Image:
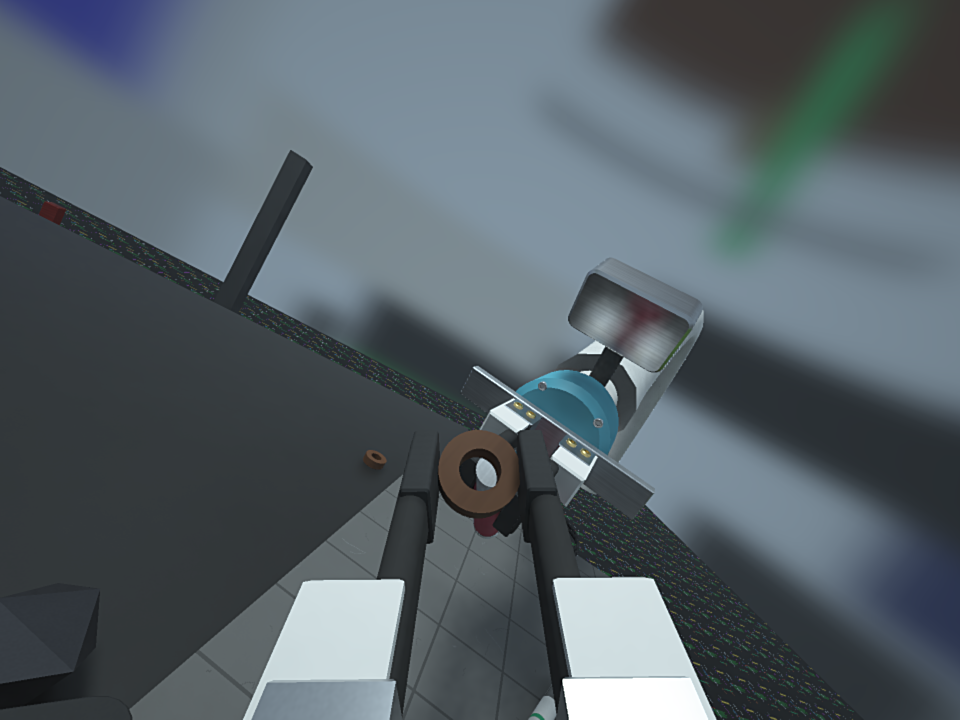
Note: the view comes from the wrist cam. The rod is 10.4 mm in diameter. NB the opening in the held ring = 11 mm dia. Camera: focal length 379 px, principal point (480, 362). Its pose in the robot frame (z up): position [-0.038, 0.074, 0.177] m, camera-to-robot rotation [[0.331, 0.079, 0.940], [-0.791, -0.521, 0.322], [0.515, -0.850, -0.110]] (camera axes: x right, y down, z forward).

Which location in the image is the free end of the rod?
(493, 469)
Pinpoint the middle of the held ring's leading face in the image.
(476, 477)
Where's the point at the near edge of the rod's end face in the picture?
(492, 487)
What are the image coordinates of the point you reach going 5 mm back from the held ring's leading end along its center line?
(479, 471)
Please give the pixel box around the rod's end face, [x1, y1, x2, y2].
[476, 453, 510, 487]
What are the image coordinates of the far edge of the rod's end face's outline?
(494, 453)
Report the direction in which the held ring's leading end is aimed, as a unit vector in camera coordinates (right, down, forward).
[-0.14, 0.53, 0.83]
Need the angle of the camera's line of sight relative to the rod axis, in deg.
16
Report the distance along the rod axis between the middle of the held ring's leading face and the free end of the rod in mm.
11 mm
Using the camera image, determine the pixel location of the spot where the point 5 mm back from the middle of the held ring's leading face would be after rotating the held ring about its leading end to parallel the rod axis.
(476, 471)
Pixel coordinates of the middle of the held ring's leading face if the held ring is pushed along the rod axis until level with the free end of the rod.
(476, 487)
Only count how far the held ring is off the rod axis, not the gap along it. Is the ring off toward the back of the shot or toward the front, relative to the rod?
Toward the front
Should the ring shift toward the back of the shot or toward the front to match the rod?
Toward the back
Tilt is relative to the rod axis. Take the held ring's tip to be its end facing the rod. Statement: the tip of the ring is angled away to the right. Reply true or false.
false
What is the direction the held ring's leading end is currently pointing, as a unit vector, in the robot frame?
[0.78, 0.10, -0.62]
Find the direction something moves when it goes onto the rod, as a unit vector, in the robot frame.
[0.84, 0.00, -0.54]
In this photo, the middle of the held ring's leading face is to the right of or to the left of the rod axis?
Left
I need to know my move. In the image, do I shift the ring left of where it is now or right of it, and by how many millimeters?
Right of it, 5 mm
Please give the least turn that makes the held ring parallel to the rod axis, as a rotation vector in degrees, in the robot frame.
[-3, -5, -5]
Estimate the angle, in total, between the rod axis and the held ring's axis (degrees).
8
